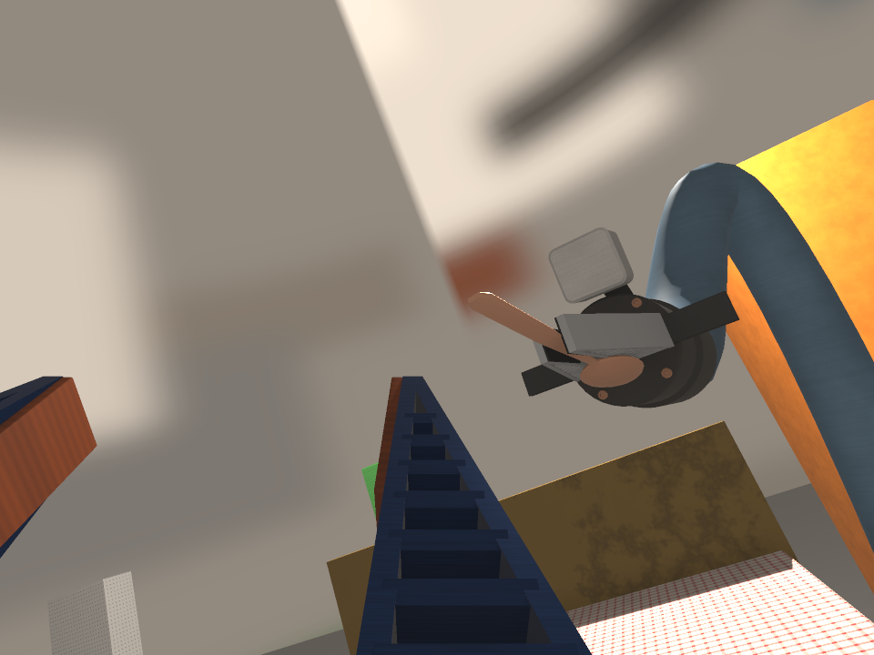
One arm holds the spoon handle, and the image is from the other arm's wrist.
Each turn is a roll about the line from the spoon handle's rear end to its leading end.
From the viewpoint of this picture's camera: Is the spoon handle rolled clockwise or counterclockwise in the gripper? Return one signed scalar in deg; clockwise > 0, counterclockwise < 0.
-4
